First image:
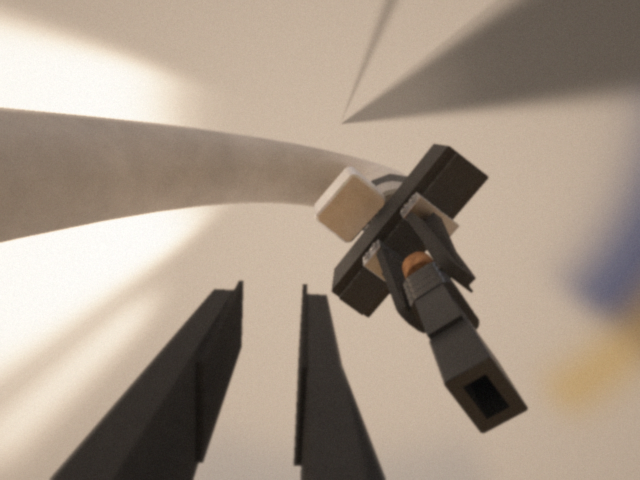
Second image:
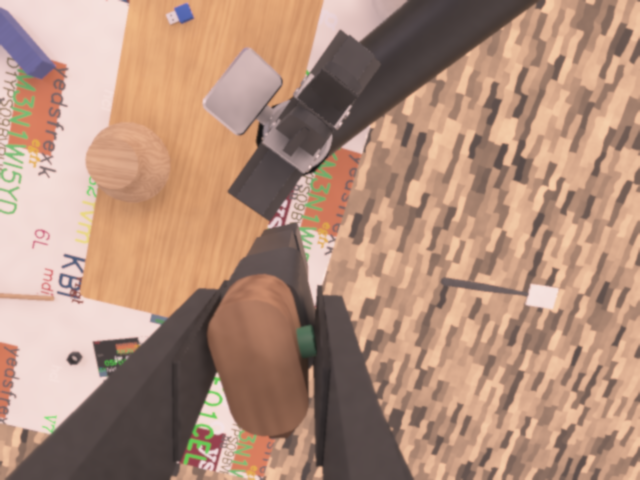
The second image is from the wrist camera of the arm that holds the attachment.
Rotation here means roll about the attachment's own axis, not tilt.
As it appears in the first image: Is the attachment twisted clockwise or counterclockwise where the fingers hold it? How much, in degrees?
Clockwise, 17 degrees

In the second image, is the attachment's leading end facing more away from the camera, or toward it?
Away
